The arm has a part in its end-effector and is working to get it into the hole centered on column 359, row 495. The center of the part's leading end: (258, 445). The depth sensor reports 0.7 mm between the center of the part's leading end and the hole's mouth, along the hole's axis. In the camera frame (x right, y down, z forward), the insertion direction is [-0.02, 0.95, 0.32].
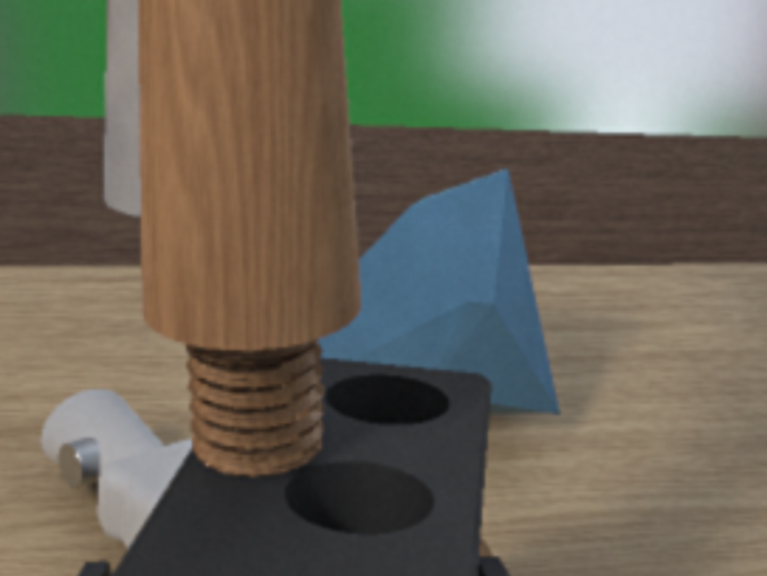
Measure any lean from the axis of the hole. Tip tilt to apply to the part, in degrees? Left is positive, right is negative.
+3°

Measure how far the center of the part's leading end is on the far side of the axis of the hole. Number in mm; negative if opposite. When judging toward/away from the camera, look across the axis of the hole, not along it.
10.2

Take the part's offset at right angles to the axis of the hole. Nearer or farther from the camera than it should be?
farther

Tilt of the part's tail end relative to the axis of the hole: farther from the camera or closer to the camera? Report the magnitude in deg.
closer, 3 degrees

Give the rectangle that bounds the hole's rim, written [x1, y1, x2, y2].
[284, 461, 434, 534]

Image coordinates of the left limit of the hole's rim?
(284, 492)

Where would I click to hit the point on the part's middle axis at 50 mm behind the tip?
(240, 20)

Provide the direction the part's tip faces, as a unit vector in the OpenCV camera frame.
[0.03, 0.93, 0.37]

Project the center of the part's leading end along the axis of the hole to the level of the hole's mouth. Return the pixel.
(257, 450)

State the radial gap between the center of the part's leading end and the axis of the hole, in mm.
15.7 mm
